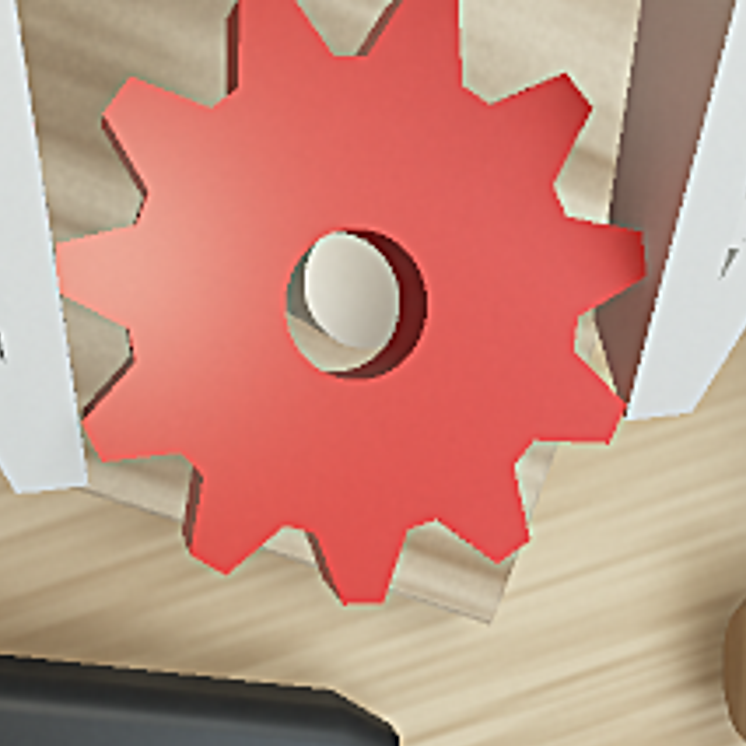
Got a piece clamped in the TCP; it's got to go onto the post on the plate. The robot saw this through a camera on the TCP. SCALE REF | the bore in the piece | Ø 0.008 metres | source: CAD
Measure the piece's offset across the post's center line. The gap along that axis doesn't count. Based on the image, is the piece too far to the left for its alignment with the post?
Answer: Yes

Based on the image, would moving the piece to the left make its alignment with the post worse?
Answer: Yes

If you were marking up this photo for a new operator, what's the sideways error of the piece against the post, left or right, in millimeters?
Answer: Left, 2 mm

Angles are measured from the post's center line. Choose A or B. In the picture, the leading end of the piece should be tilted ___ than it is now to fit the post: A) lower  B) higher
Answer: B

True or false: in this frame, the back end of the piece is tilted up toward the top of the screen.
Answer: True

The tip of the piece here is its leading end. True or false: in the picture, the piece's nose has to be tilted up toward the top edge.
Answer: True

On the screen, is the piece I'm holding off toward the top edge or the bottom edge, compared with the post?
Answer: bottom

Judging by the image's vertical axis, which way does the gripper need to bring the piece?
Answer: Up
